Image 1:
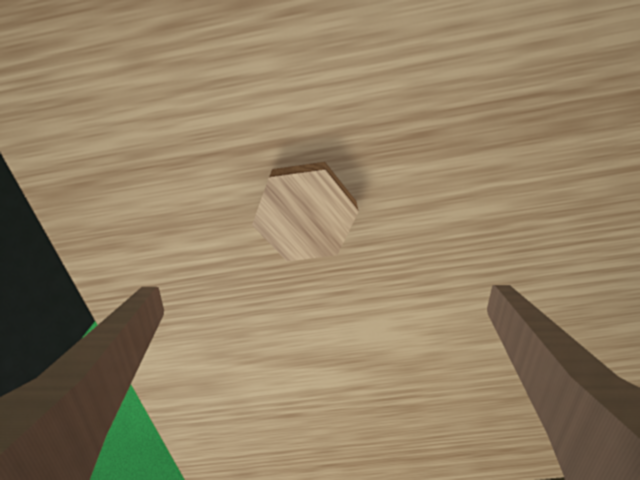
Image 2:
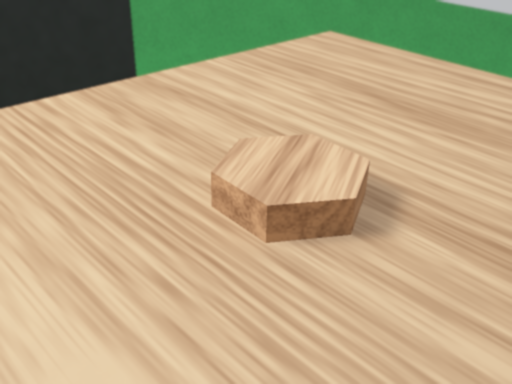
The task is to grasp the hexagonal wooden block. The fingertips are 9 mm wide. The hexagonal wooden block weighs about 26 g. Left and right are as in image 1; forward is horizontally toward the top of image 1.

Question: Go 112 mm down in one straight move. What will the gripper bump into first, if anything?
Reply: Nothing
